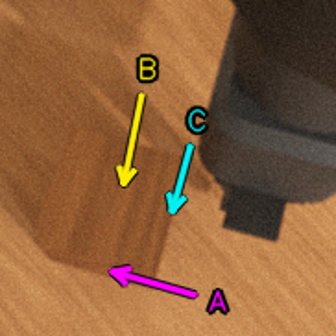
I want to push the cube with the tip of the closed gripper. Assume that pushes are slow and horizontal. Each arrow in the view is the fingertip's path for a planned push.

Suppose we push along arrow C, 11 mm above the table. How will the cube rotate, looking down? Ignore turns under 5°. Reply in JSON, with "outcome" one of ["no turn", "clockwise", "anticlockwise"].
{"outcome": "clockwise"}
